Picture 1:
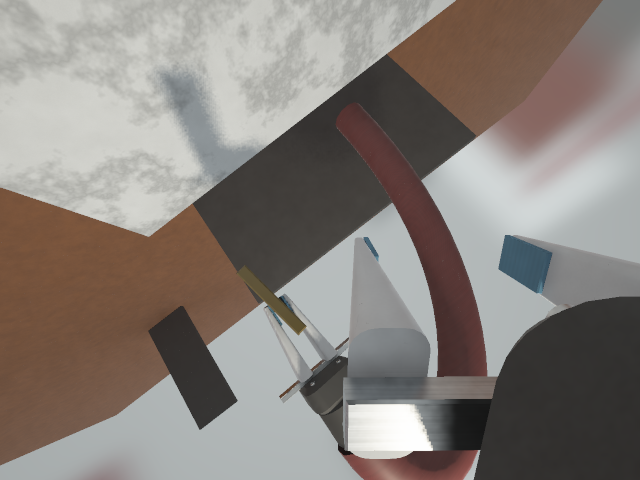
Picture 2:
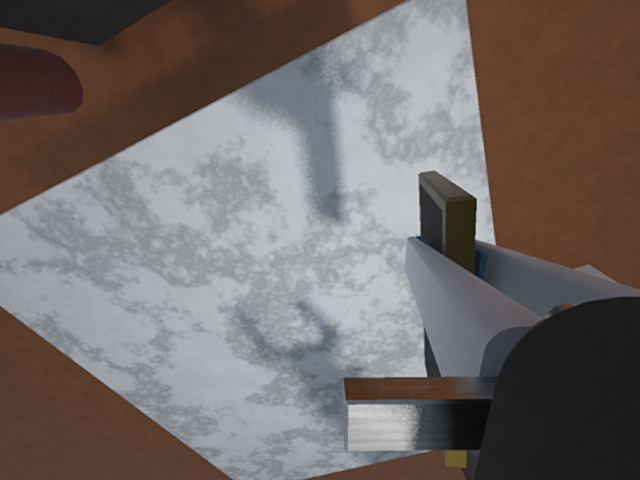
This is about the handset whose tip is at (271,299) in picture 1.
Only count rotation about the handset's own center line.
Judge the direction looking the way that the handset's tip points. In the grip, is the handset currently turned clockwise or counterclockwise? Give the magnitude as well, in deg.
clockwise, 11 deg
